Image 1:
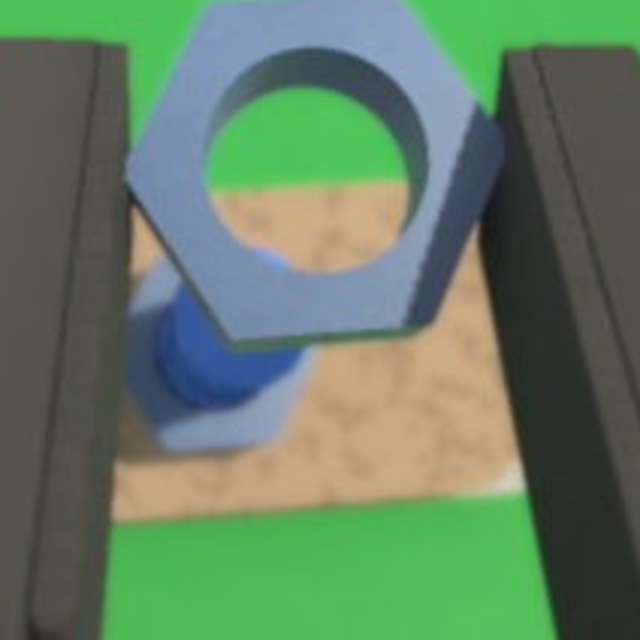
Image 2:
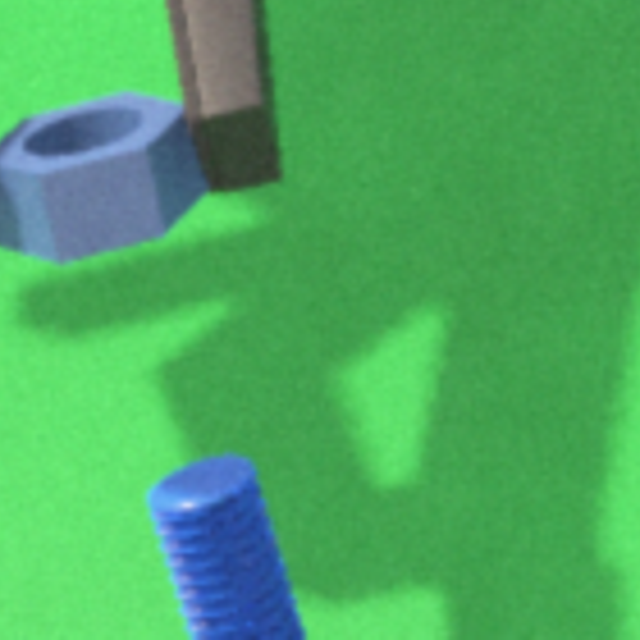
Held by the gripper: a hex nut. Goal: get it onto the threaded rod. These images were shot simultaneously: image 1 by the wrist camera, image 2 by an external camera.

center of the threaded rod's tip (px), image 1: [244, 316]
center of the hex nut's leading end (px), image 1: [305, 188]
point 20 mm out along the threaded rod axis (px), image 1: [276, 281]
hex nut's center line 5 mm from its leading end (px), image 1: [311, 170]
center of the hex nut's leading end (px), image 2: [104, 222]
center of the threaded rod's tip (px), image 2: [199, 480]
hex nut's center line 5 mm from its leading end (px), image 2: [92, 169]
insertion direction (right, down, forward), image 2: [0.23, 0.94, 0.25]
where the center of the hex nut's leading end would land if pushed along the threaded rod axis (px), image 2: [192, 500]
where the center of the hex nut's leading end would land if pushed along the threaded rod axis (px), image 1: [255, 257]
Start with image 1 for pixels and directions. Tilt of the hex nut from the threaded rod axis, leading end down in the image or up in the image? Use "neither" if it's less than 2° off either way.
neither
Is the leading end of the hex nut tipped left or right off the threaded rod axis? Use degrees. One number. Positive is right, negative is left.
4
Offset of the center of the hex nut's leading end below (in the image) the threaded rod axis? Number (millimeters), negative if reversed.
-4.0
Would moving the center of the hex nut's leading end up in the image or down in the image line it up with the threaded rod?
down
